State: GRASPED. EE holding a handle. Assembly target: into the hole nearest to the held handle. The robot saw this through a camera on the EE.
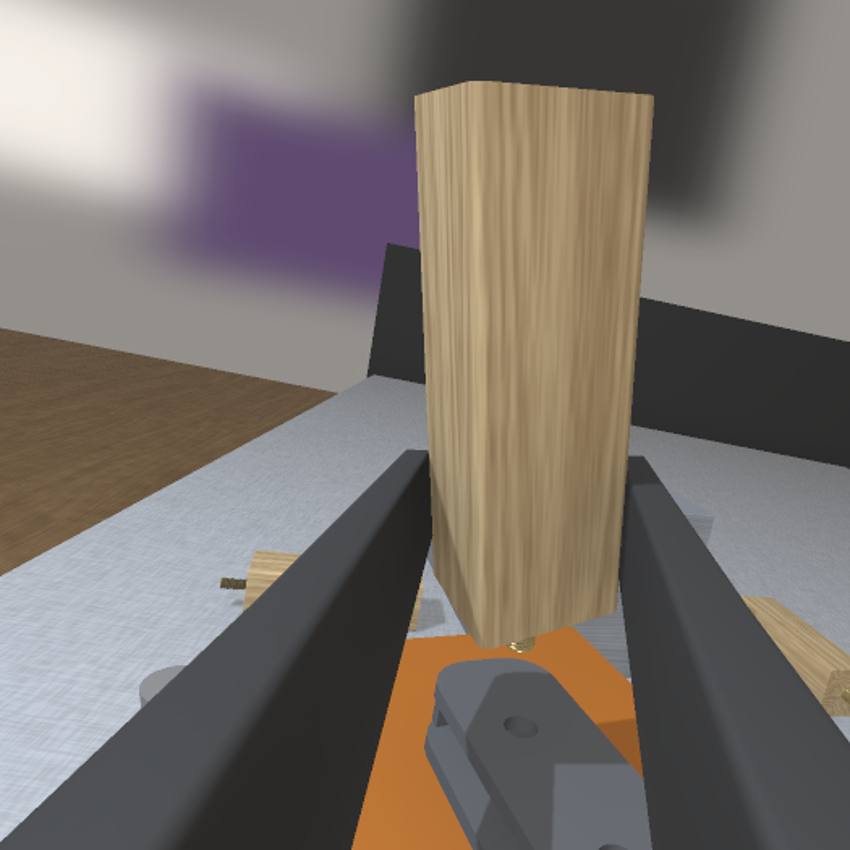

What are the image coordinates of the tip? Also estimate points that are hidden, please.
[521, 643]
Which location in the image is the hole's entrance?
[521, 726]
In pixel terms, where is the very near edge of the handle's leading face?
[519, 653]
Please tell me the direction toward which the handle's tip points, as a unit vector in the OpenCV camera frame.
[-0.03, 0.92, 0.38]
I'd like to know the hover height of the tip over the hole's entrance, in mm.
17.1
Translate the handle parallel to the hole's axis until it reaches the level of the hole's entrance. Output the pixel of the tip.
[505, 716]
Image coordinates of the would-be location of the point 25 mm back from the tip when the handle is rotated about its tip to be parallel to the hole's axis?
[545, 530]
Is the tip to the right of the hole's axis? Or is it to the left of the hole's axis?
Left
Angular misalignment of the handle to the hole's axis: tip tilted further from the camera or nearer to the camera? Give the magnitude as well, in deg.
12° further
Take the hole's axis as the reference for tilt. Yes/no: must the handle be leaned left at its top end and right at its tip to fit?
no
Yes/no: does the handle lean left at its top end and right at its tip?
yes
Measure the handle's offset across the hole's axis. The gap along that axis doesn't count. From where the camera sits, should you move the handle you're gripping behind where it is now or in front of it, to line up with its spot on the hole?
In front
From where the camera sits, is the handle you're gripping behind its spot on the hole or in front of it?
Behind
